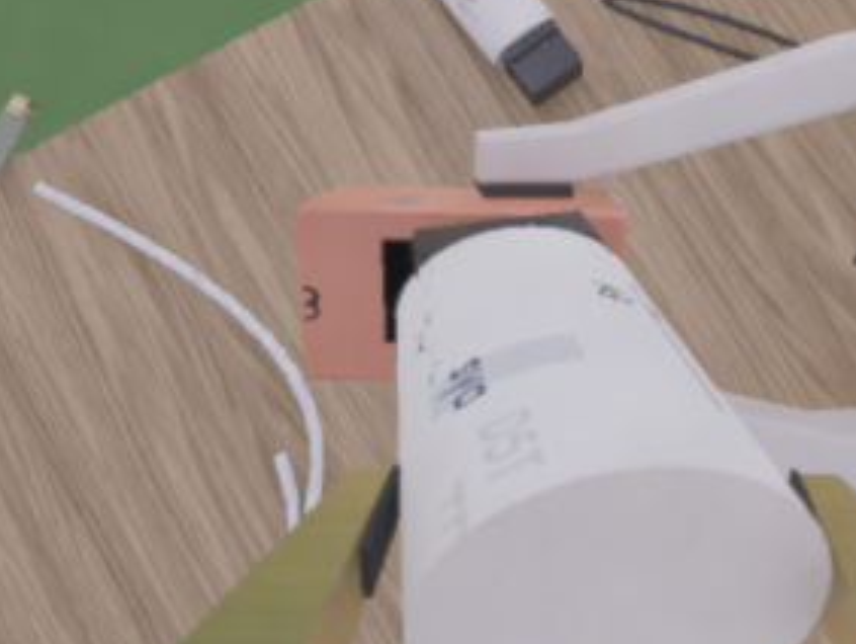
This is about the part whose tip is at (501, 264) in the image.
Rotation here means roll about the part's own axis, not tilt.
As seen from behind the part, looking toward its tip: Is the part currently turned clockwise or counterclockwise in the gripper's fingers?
counterclockwise
